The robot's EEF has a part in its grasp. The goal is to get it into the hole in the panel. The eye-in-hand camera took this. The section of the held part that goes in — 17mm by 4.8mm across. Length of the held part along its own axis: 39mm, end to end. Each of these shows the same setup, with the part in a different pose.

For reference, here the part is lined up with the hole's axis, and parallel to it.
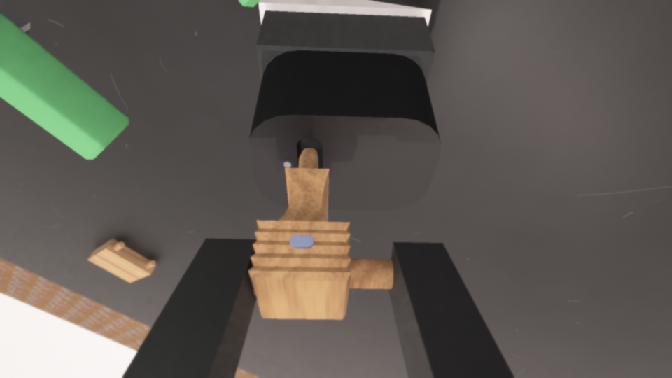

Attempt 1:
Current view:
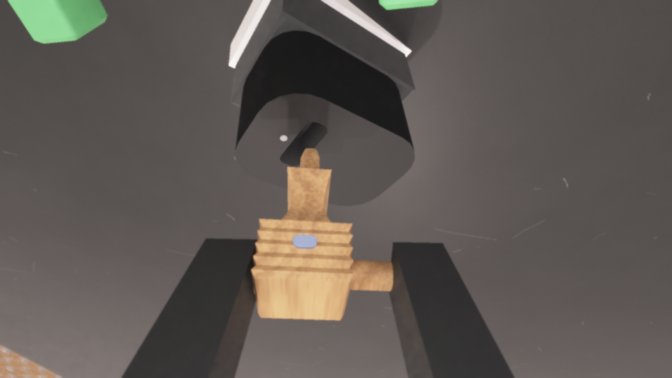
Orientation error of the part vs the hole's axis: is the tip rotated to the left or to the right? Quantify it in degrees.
4.0° right
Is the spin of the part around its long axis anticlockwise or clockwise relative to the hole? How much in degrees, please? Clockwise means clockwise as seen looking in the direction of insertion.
29.1° anticlockwise
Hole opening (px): (303, 145)
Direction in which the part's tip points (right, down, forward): [0.00, -0.77, 0.64]

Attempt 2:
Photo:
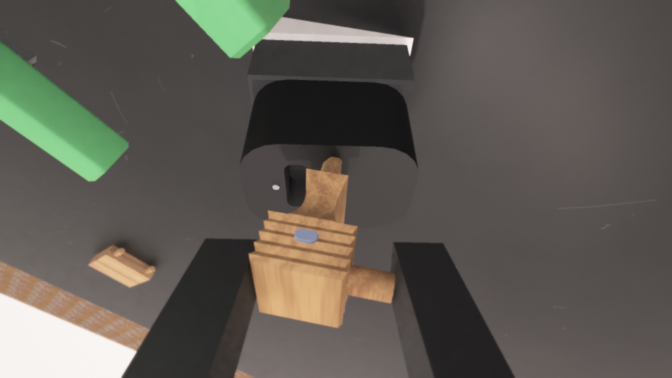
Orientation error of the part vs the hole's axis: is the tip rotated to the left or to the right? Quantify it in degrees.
11.4° right
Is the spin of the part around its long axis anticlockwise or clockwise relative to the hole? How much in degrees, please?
0.0°
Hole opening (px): (297, 187)
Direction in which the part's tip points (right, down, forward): [0.18, -0.68, 0.71]

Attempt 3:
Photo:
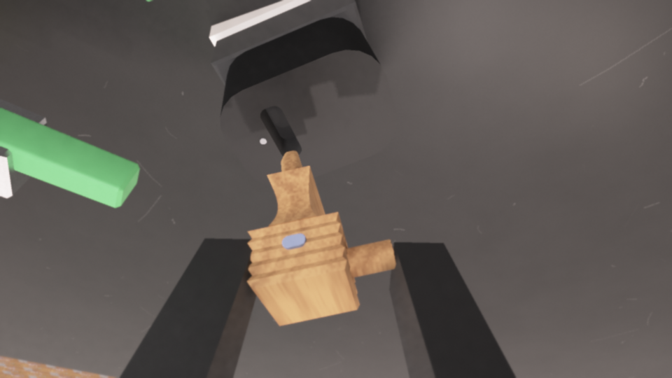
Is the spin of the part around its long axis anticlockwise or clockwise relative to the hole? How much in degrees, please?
9.0° clockwise
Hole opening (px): (281, 133)
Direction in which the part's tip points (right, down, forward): [-0.15, -0.75, 0.65]

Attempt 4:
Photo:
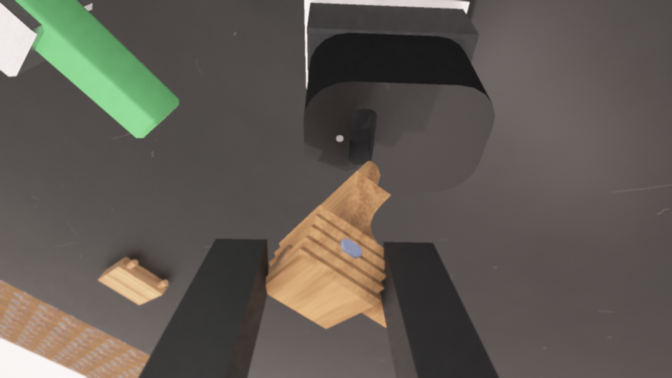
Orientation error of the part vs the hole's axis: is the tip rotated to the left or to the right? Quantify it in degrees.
17.1° right
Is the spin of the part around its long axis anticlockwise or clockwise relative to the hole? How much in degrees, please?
30.8° clockwise
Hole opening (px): (362, 138)
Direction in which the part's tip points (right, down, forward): [0.29, -0.68, 0.68]

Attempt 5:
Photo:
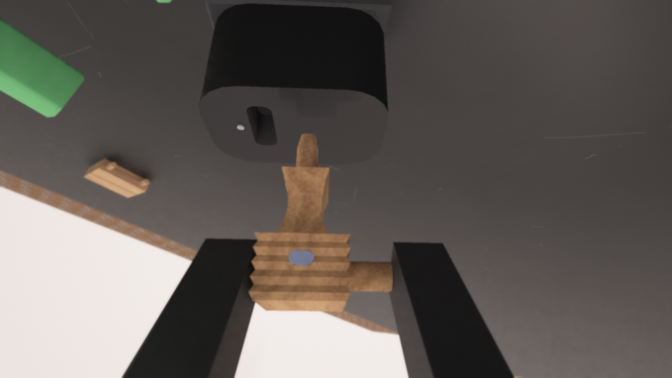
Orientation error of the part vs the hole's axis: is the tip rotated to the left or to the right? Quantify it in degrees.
0.4° left
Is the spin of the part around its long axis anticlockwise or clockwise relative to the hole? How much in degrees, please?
0.0°
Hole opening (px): (262, 127)
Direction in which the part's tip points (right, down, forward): [0.01, -0.92, 0.39]

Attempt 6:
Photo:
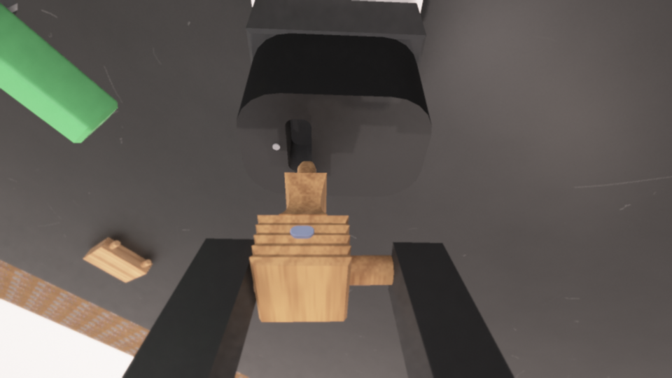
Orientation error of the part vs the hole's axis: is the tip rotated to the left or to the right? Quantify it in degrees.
0.6° left
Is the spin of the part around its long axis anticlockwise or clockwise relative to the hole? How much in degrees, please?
0.0°
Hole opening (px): (299, 147)
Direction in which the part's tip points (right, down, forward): [-0.04, -0.63, 0.77]

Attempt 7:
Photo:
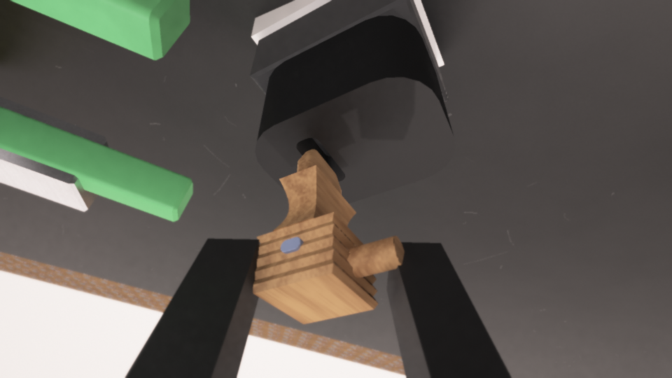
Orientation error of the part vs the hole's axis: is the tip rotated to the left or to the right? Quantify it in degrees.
0.1° left
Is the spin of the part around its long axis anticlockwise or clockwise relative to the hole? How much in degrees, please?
0.0°
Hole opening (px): (321, 162)
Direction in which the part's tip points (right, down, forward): [-0.01, -0.77, 0.64]
